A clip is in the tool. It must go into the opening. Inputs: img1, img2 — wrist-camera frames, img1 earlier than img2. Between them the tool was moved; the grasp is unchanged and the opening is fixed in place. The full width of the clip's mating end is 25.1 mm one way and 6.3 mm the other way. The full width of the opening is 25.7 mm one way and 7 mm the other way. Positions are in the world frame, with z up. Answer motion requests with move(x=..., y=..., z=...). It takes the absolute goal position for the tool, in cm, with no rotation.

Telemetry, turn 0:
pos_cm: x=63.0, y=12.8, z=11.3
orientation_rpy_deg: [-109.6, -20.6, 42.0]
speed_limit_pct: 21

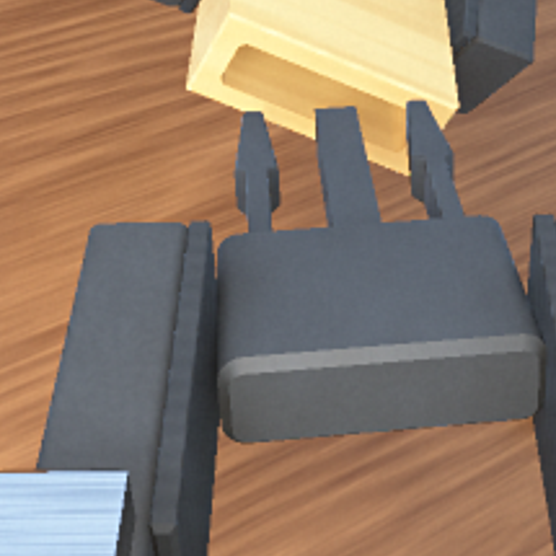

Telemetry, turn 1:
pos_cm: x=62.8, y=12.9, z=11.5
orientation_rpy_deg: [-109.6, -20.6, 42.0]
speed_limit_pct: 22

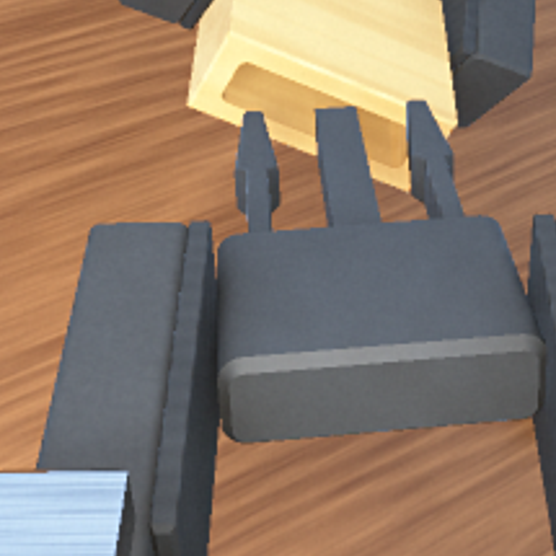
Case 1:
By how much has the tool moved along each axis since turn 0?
x=-0.2, y=0.1, z=0.2
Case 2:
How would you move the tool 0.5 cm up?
move(x=62.8, y=12.9, z=12.0)
